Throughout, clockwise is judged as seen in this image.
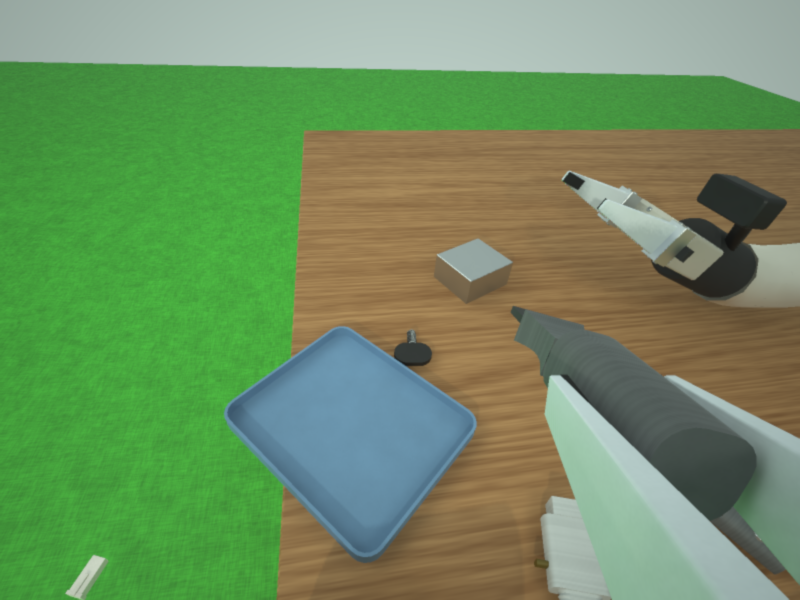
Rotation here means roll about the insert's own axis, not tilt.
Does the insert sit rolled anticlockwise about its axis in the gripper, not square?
No
